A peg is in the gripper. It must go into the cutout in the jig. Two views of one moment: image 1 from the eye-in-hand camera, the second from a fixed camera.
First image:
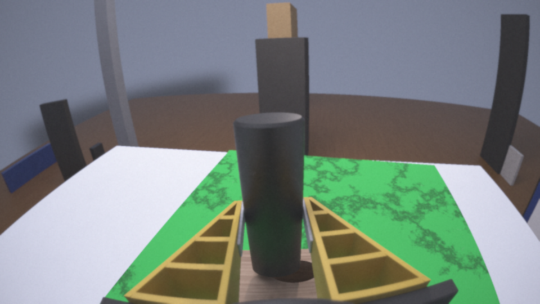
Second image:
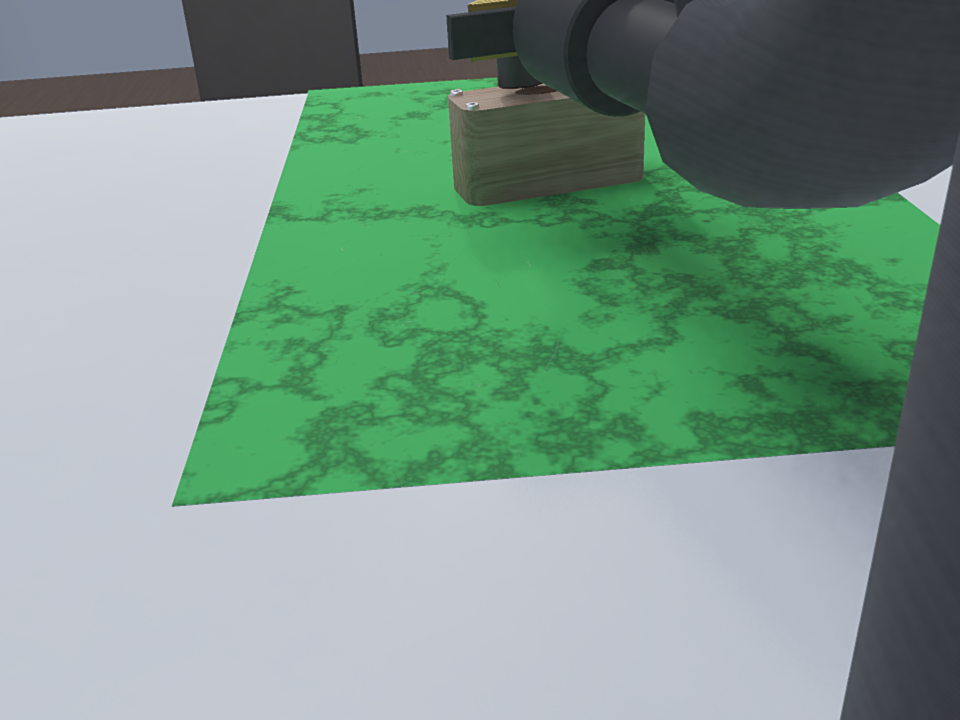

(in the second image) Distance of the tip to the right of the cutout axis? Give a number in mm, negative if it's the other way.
-9.6
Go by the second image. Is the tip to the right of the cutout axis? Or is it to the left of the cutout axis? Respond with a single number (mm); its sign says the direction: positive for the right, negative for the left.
-9.6
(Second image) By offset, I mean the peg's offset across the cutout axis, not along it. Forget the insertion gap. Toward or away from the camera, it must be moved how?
Away from the camera
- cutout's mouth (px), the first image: [294, 271]
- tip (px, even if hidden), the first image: [276, 267]
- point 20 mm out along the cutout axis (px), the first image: [295, 248]
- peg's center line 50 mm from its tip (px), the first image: [272, 196]
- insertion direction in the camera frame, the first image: [0.05, 0.90, 0.44]
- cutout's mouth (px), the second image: [540, 89]
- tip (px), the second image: [522, 85]
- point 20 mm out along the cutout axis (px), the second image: [539, 50]
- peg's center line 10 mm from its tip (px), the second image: [521, 65]
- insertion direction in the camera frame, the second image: [0.05, 0.87, 0.49]
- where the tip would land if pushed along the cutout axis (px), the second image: [522, 92]
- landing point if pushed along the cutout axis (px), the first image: [276, 271]
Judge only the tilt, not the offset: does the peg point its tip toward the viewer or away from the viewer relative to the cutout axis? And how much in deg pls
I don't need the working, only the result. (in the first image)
0°
